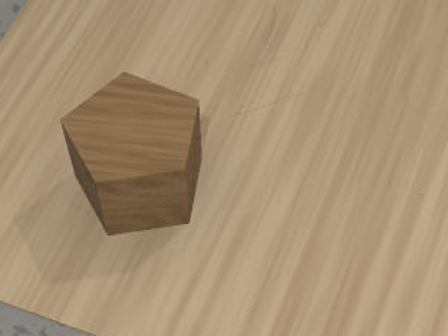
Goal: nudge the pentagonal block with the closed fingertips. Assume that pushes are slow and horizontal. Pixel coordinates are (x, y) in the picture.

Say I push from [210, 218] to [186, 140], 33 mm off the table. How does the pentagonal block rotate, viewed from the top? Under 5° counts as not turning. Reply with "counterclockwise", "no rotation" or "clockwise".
counterclockwise
